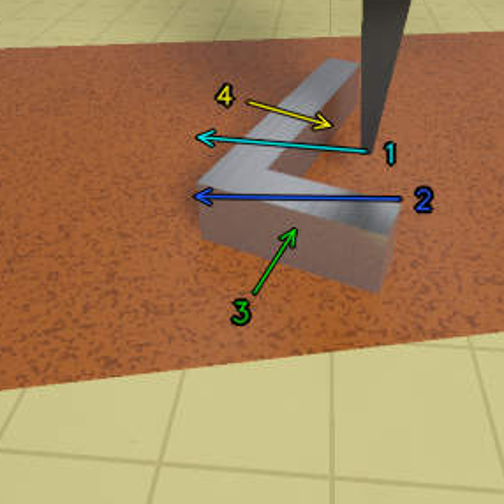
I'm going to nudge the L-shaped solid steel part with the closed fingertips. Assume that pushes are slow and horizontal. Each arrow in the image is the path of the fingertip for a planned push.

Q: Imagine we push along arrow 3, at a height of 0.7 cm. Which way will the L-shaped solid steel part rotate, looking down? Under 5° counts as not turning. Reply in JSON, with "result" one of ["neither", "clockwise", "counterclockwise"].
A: {"result": "neither"}
